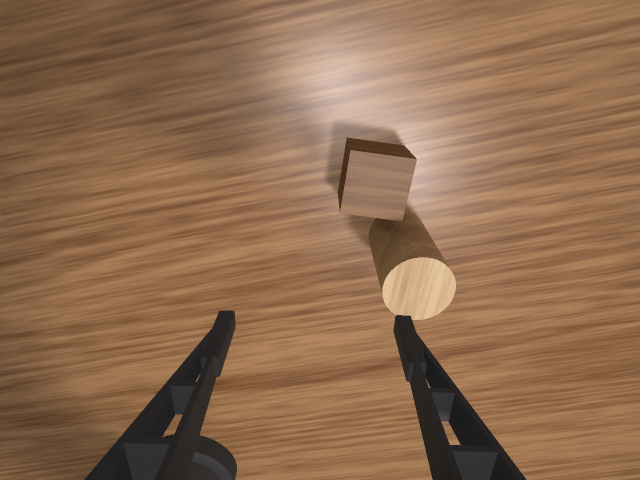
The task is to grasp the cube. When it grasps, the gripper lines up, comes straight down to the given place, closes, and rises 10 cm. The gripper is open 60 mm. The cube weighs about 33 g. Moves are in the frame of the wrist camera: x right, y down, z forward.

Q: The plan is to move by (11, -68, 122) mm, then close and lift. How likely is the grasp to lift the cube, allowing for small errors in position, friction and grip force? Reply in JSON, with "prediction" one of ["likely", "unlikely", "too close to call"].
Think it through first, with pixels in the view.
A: Open fingertips: (289, 183) and (377, 186)
Their height above the table: -2 mm
Way in: a finger hits the cube at (387, 200).
Answer: {"prediction": "unlikely"}
